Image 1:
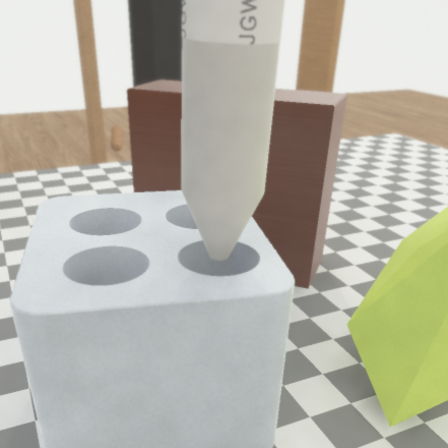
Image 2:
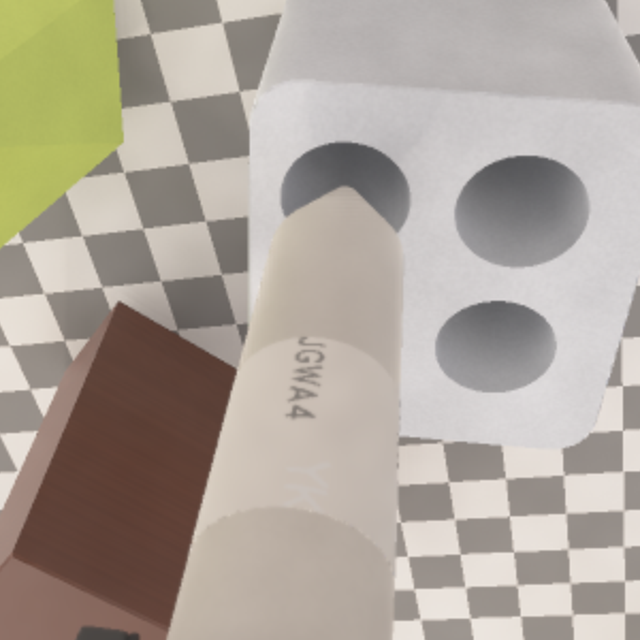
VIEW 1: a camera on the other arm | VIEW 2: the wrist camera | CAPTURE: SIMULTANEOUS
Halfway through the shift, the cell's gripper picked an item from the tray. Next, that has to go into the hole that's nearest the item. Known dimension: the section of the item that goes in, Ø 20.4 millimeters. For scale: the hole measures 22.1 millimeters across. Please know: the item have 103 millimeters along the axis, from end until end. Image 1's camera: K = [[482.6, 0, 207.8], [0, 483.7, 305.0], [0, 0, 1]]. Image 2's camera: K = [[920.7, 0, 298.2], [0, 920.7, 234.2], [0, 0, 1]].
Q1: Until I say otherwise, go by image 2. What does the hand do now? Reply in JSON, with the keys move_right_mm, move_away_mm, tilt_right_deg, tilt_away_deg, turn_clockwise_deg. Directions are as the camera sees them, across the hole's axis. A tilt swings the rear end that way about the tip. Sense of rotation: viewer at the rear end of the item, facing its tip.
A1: {"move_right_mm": 0.0, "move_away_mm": 0.1, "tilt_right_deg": 1, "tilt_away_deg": 2, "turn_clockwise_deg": 0}
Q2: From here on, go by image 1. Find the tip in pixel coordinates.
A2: [218, 255]
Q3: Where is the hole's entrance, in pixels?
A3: [218, 256]
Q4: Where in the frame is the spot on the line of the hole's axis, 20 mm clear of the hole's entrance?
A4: [220, 182]
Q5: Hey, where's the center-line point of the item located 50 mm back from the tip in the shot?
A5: [230, 43]
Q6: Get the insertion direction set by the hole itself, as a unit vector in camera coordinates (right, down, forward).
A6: [-0.01, 0.85, 0.53]
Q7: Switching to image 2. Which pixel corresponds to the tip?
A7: [345, 200]
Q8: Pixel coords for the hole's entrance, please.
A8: [345, 200]
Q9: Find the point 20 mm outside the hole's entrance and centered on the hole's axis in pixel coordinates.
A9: [337, 268]
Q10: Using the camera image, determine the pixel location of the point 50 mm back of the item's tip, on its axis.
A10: [316, 399]
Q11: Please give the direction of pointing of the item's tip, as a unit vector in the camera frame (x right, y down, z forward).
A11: [0.11, -0.52, 0.85]
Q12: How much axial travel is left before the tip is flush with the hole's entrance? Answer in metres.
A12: 0.0002 m
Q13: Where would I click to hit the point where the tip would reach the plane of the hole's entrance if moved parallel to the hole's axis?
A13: [345, 199]
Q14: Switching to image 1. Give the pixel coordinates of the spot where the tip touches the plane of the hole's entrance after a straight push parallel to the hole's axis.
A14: [218, 256]
